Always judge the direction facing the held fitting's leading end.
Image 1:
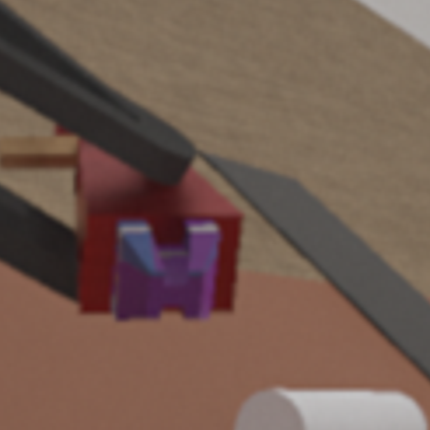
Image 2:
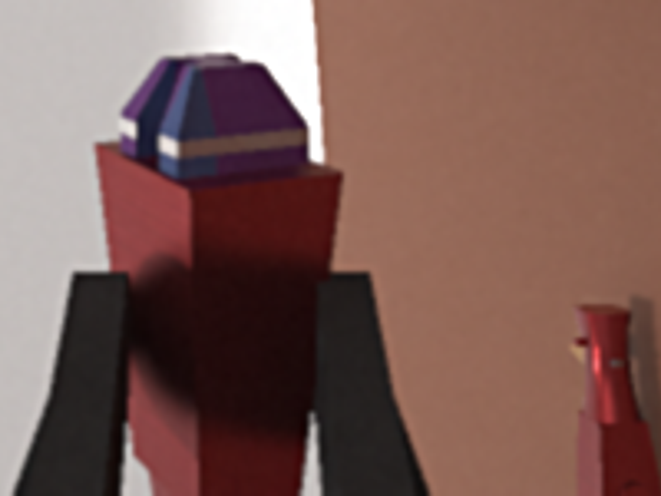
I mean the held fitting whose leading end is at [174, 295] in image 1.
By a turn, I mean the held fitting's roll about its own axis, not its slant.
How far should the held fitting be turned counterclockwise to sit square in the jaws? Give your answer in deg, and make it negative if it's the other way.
-26
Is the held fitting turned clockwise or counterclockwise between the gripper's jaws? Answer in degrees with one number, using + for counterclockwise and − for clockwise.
26
